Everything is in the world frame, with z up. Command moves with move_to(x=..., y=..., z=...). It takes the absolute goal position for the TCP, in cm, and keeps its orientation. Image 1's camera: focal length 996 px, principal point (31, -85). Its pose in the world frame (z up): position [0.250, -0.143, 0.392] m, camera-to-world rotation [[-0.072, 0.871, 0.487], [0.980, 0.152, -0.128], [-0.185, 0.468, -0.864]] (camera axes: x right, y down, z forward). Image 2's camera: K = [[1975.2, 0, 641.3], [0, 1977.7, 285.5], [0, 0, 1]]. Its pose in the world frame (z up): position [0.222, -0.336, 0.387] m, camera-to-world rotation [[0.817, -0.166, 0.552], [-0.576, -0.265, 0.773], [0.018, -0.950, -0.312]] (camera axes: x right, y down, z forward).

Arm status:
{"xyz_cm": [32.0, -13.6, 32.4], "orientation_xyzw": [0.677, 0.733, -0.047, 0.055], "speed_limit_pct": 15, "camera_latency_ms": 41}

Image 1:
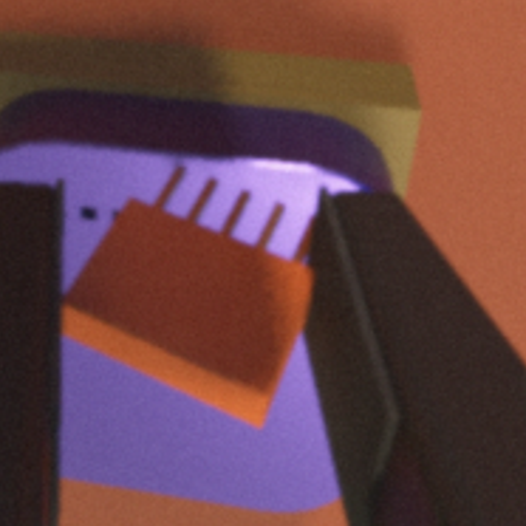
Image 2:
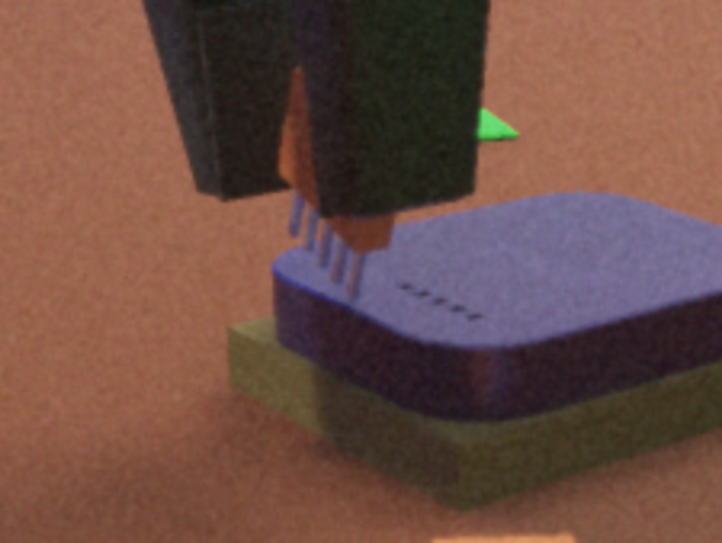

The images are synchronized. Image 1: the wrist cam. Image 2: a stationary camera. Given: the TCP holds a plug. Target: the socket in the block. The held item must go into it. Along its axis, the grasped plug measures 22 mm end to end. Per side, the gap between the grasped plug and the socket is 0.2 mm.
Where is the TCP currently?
[32.0, -13.6, 32.4]
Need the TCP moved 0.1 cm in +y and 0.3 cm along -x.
move_to(x=31.7, y=-13.5, z=32.4)
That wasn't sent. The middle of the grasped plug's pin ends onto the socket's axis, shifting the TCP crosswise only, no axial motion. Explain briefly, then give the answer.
Now at [32.0, -13.6, 32.4]
Move by [0.9, -1.2, 0.0]
x: 32.0 + 0.9 = 32.9
y: -13.6 - 1.2 = -14.8
z: 32.4 + 0.0 = 32.4
So: move_to(x=32.9, y=-14.8, z=32.4)
